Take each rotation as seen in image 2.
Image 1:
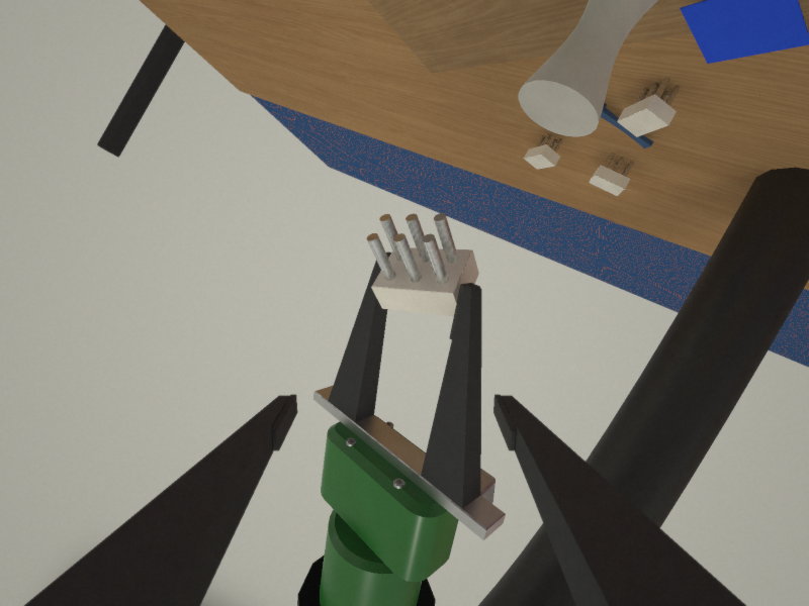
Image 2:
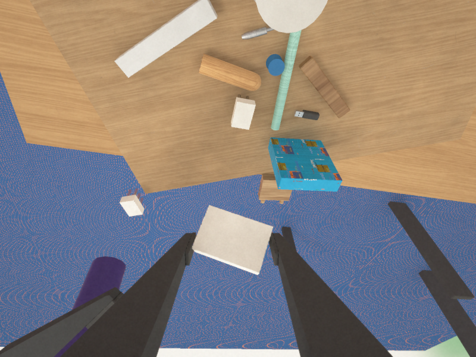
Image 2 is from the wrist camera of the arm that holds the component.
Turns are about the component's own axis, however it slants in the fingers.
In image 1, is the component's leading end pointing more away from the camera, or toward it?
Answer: toward
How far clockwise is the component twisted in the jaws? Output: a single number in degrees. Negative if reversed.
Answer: 19
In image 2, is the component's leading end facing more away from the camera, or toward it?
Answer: away
